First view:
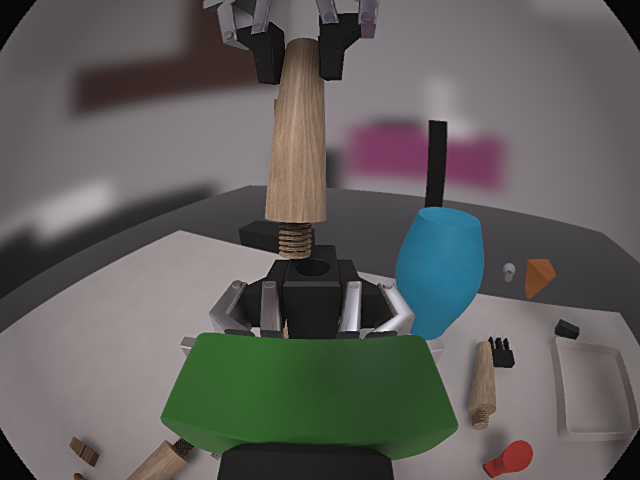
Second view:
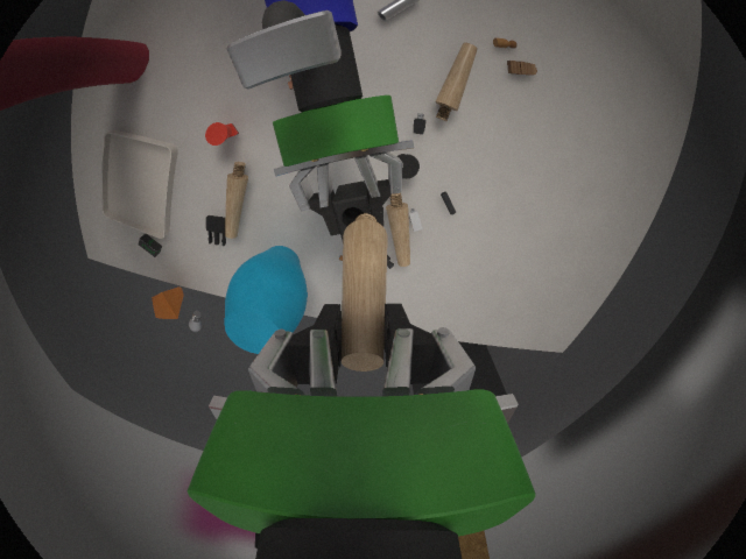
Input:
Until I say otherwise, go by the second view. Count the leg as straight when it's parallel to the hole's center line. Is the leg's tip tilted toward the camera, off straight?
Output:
Yes.
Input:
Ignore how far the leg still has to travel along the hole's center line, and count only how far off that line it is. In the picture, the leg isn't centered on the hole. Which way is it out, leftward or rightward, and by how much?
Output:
Rightward, 9.2 mm
